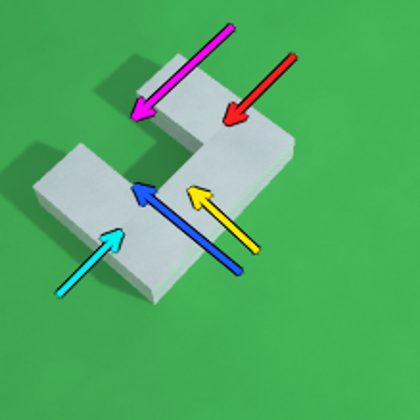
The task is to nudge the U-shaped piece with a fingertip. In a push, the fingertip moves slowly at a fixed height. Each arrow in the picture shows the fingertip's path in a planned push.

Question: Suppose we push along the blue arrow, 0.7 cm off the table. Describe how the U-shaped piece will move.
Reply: It slides, and turns clockwise by about 35° (seen from above).
